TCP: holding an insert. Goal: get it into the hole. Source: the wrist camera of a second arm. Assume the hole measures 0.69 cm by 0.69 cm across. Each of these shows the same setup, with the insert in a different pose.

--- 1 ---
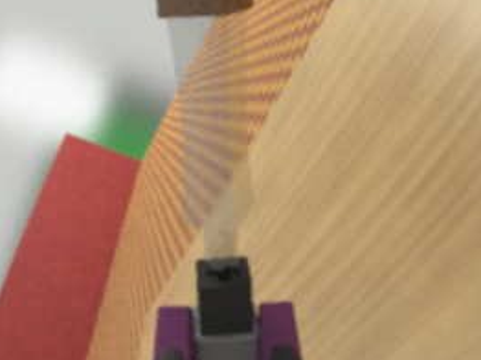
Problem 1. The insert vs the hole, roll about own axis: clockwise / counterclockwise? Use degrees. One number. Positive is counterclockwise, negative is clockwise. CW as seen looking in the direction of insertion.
-21
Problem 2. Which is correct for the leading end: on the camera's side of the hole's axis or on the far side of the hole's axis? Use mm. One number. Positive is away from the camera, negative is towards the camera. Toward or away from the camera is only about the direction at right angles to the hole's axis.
1.3
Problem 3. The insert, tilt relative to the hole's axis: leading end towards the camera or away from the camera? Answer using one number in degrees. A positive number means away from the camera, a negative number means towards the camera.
0
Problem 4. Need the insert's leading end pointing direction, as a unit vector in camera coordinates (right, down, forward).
[0.06, 0.95, 0.30]

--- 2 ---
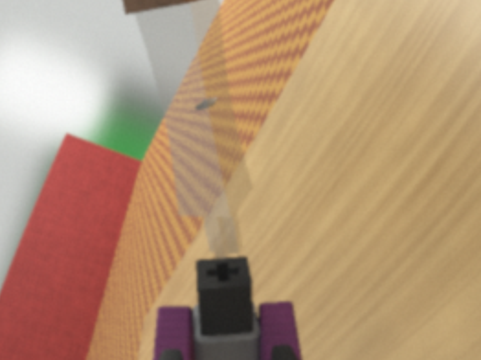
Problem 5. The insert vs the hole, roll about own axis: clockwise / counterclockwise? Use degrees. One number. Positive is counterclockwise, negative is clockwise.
-25
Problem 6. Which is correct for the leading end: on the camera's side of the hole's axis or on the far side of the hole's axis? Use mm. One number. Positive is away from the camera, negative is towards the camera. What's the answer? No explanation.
2.3
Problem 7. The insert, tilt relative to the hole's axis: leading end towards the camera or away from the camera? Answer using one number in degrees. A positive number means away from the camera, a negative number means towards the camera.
0
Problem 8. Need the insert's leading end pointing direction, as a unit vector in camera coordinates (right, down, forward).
[0.18, 0.94, 0.29]

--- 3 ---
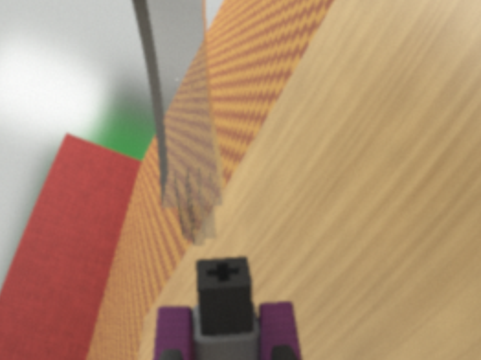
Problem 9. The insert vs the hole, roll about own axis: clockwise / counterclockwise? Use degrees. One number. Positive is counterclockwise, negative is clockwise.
-4
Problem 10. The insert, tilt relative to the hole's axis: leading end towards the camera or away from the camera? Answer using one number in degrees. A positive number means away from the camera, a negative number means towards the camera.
8
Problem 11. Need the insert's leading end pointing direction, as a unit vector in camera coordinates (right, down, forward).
[0.09, 0.89, 0.44]

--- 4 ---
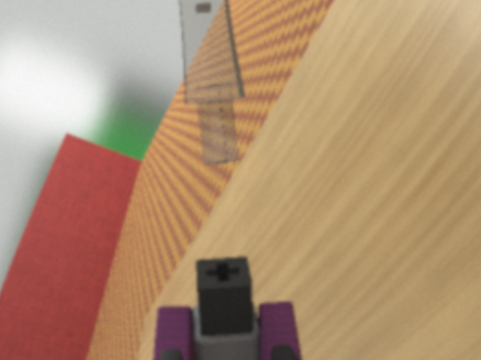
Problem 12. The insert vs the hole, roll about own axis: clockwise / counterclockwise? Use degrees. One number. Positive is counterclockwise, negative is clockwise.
0
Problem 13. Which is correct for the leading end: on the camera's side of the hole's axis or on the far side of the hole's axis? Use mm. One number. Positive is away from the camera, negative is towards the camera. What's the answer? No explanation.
1.7
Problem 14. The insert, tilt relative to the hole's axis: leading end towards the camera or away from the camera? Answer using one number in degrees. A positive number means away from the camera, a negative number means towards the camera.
-16
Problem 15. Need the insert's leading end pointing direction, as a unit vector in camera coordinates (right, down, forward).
[0.11, 0.99, 0.03]

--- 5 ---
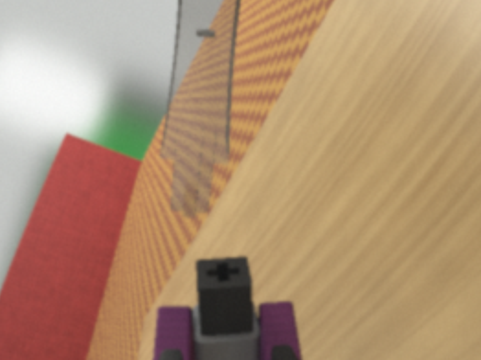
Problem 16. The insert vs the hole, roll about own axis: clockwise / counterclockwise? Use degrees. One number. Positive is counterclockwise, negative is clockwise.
-2
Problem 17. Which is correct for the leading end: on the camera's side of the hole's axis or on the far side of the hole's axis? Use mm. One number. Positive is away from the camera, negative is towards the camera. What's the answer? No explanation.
-7.7
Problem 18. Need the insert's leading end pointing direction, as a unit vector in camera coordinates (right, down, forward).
[-0.09, 0.95, 0.30]

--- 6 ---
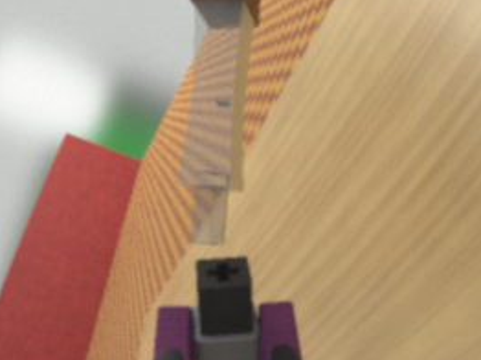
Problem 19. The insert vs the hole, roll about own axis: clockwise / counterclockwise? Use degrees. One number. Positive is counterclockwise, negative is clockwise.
-18
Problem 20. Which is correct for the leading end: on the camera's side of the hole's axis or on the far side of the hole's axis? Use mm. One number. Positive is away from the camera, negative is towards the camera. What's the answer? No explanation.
1.3
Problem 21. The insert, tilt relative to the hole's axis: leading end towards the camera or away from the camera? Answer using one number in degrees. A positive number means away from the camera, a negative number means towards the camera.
-29
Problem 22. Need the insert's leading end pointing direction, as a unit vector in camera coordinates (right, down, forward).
[-0.08, 0.98, -0.19]

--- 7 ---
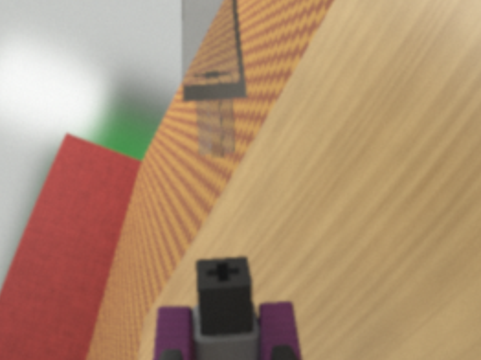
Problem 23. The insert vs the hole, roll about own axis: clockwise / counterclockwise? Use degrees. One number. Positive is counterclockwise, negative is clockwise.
0
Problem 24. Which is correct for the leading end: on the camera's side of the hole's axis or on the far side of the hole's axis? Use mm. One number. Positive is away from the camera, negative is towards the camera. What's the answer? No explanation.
0.0
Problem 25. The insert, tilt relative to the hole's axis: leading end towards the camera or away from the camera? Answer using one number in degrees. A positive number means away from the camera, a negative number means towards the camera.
0
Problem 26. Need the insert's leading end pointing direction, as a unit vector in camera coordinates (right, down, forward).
[0.06, 0.95, 0.30]

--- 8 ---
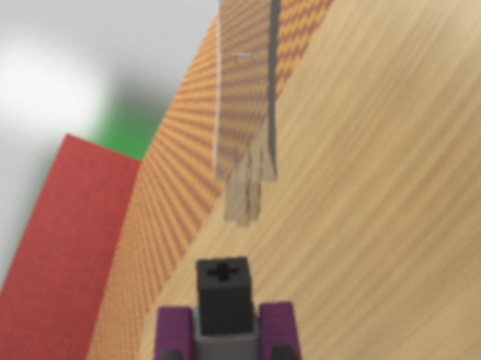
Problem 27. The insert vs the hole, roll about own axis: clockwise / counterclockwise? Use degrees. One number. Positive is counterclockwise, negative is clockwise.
-2
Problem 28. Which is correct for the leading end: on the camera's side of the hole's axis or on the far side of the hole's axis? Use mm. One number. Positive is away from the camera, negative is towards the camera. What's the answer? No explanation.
-1.3
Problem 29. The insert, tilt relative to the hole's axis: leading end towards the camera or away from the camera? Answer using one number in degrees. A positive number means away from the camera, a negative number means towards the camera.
5
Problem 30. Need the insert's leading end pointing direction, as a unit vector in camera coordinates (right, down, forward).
[0.01, 0.92, 0.39]
